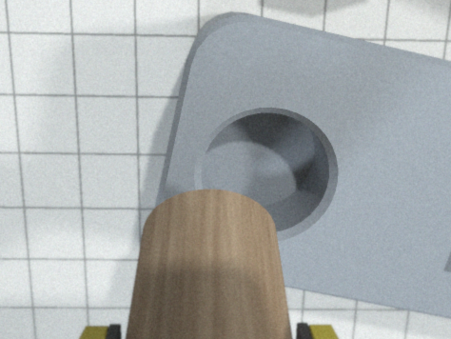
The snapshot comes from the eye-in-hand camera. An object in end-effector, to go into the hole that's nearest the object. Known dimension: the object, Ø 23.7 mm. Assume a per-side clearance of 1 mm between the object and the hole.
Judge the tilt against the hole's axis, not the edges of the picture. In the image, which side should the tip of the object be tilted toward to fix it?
Left
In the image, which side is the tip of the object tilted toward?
Right
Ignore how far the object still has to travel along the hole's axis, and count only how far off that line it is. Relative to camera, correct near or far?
Near
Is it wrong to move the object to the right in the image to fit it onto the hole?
No
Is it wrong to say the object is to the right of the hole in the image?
Yes
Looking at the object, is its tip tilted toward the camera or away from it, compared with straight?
toward
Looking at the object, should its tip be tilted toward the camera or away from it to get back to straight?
away
